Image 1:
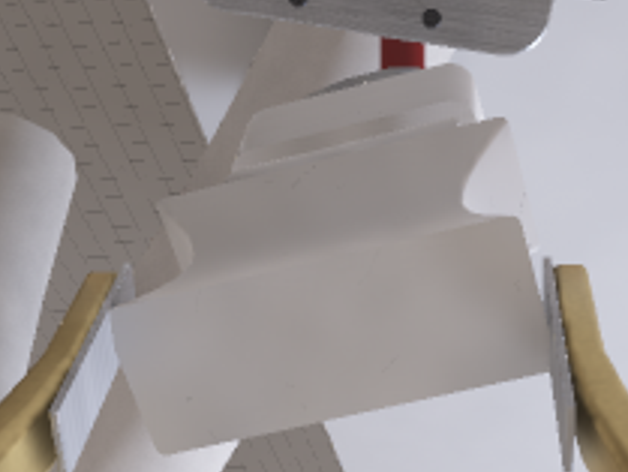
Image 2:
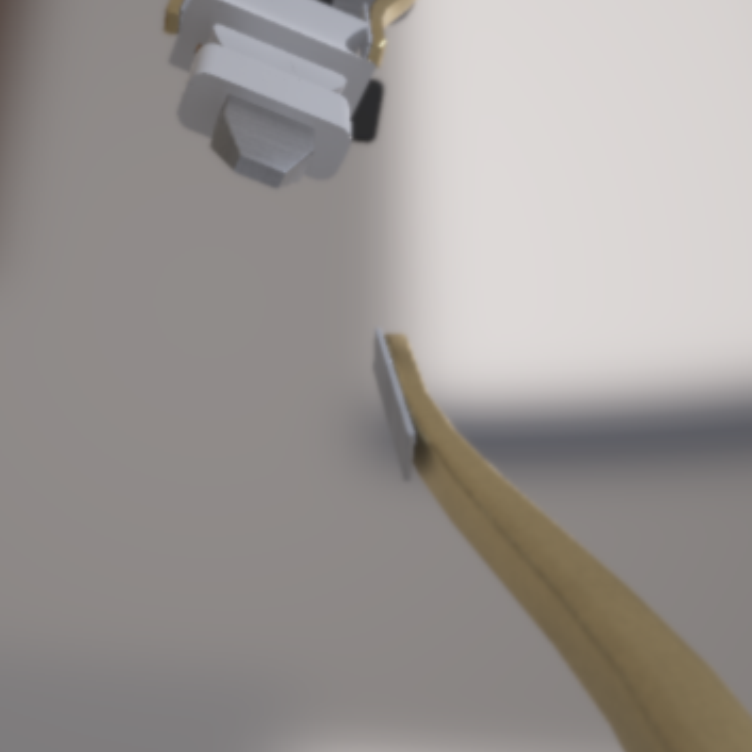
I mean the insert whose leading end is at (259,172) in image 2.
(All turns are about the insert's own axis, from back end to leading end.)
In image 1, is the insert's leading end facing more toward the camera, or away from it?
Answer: away
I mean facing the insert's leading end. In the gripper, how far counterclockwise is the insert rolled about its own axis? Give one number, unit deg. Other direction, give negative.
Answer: -13
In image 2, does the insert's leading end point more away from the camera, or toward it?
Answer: toward
